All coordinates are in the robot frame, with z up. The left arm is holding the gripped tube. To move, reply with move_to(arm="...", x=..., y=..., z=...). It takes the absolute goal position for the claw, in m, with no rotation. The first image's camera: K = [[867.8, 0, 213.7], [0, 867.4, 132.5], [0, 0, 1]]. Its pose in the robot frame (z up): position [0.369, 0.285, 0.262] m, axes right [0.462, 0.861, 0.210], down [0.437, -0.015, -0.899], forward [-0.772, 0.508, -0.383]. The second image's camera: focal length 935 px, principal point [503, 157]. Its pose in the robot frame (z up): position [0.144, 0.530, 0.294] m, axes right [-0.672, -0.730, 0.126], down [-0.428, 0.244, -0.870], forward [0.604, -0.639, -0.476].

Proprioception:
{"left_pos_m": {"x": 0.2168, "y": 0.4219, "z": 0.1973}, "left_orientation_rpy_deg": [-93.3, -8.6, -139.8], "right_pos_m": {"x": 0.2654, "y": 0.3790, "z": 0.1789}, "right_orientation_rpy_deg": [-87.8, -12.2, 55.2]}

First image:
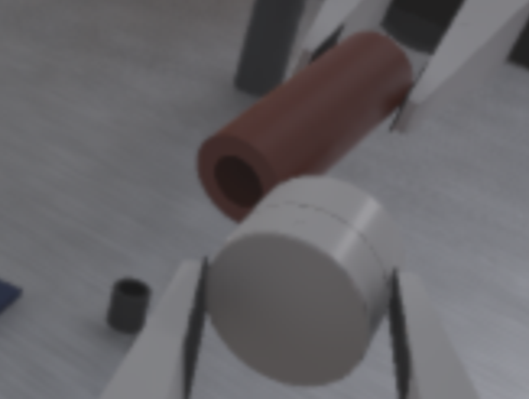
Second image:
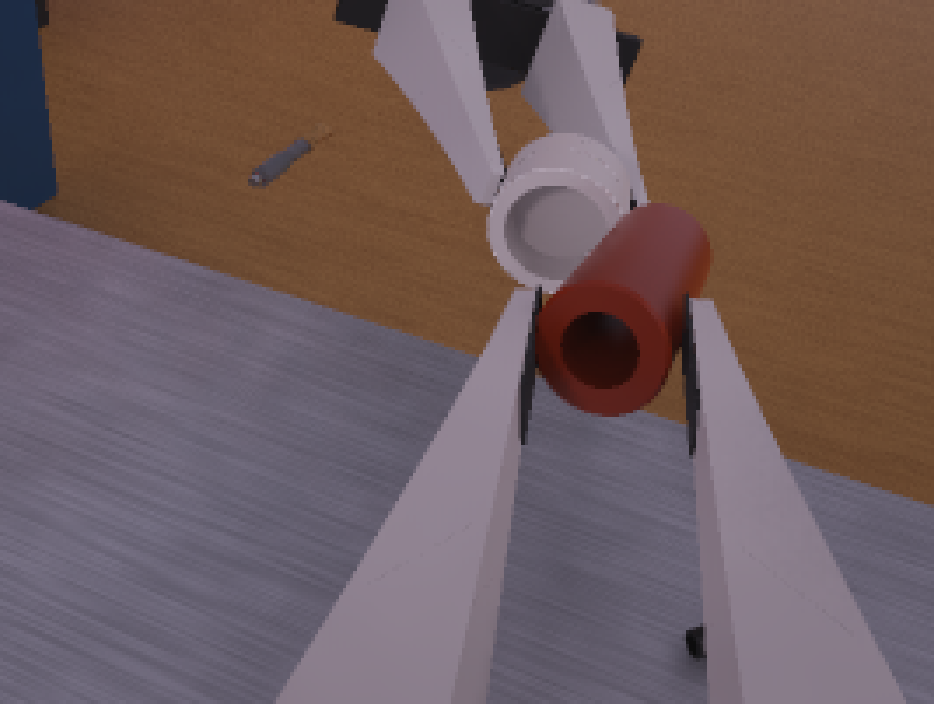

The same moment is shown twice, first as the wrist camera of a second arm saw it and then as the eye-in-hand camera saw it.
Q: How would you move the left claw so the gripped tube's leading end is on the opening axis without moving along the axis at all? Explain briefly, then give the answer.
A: Now at {"x": 0.2168, "y": 0.4219, "z": 0.1973}
Move by {"x": 0.0182, "y": 0.0139, "z": -0.0031}
x: 0.2168 + 0.0182 = 0.2350
y: 0.4219 + 0.0139 = 0.4358
z: 0.1973 - 0.0031 = 0.1942
Final answer: move_to(arm="left", x=0.2350, y=0.4358, z=0.1942)
